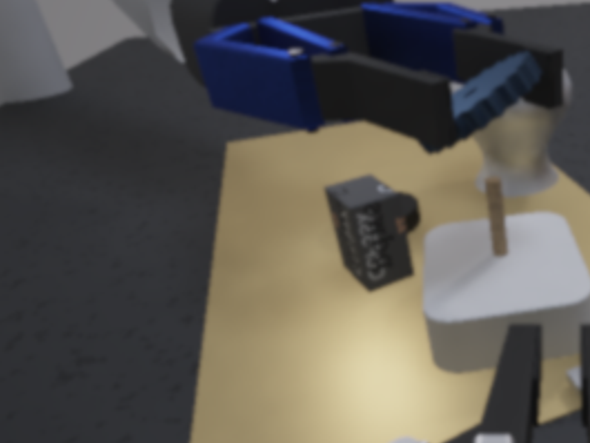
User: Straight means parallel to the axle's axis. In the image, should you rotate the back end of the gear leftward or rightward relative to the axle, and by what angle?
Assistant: Rightward, 30.1°
